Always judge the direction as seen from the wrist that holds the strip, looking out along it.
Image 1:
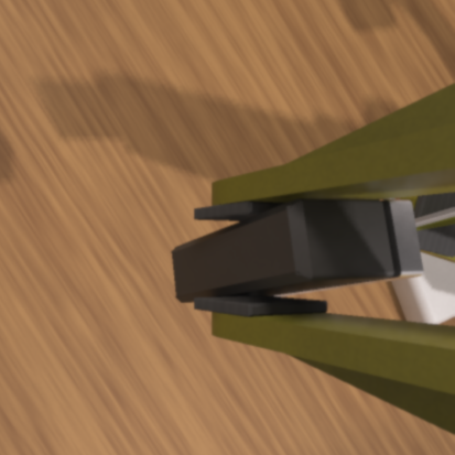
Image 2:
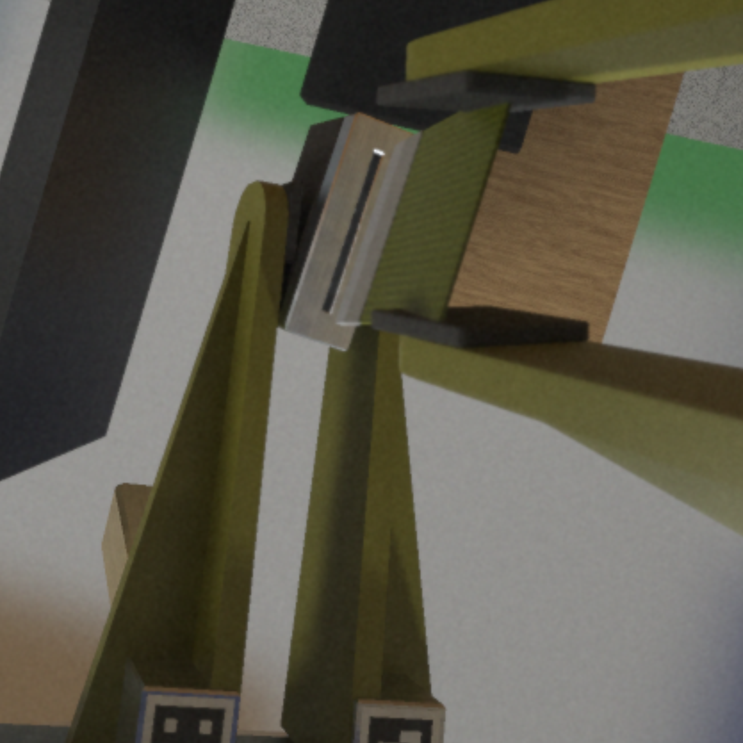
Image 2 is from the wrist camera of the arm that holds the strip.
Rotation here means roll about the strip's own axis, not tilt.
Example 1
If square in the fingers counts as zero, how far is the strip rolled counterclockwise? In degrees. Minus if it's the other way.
-21
